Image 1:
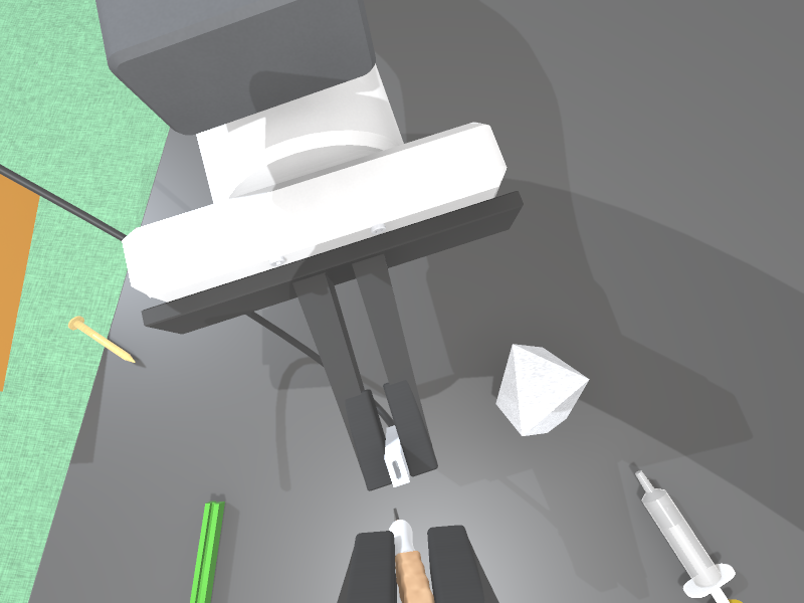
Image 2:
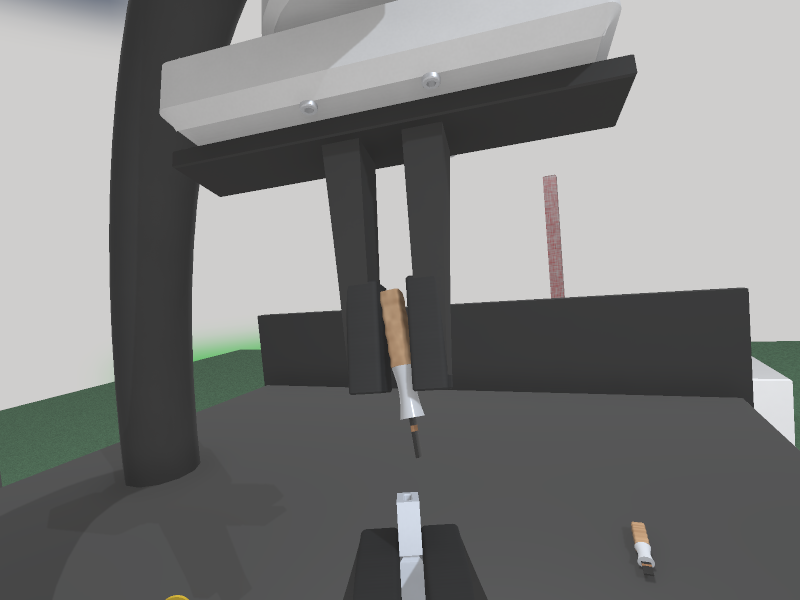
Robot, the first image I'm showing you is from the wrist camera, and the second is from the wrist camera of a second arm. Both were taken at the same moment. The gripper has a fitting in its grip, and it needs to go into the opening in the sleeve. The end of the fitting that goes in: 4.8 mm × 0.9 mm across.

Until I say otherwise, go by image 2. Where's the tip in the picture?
(419, 457)

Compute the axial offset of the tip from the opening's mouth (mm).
7.3 mm

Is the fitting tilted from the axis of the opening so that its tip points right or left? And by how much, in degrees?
right, 6 degrees

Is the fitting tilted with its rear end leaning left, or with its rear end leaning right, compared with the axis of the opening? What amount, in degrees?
left, 6 degrees

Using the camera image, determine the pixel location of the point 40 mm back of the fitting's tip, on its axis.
(394, 309)

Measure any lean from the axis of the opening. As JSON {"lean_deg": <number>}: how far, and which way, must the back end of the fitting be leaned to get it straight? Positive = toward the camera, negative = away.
{"lean_deg": 4}

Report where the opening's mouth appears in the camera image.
(407, 497)

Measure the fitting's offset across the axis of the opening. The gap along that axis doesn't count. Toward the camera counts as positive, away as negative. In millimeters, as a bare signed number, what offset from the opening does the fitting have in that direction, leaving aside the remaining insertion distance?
-9.6

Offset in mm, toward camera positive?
-9.6 mm

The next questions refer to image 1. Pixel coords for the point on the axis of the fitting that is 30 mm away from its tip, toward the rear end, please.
(413, 586)

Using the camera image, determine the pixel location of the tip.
(395, 516)

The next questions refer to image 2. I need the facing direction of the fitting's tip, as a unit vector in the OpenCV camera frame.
[0.17, 0.95, -0.27]

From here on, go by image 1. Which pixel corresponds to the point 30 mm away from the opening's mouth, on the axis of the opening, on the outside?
(397, 517)

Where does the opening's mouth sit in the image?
(397, 470)

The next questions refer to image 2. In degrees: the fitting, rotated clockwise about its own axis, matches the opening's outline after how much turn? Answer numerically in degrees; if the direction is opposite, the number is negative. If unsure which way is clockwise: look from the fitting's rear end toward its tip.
-14

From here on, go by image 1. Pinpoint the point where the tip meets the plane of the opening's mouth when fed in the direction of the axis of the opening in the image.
(395, 504)

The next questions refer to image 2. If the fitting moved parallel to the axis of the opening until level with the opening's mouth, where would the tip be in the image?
(421, 486)
